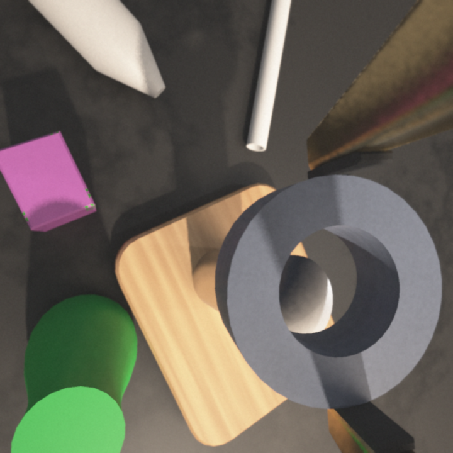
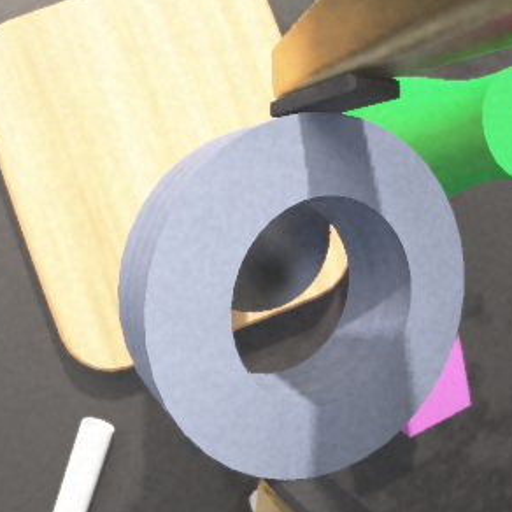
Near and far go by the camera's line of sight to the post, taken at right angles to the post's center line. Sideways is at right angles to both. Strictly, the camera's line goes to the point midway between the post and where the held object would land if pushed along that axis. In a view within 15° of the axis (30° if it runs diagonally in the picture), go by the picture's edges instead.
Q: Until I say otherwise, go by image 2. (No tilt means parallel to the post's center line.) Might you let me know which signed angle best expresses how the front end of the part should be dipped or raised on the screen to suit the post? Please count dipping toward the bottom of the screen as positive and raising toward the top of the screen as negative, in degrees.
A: -4°
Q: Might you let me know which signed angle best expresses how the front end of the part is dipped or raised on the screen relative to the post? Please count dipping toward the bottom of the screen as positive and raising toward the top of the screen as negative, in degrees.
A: +4°
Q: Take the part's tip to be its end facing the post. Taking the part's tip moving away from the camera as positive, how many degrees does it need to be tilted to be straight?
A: 9°
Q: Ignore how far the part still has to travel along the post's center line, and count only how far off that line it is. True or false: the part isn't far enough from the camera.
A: False
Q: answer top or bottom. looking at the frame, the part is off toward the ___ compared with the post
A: bottom
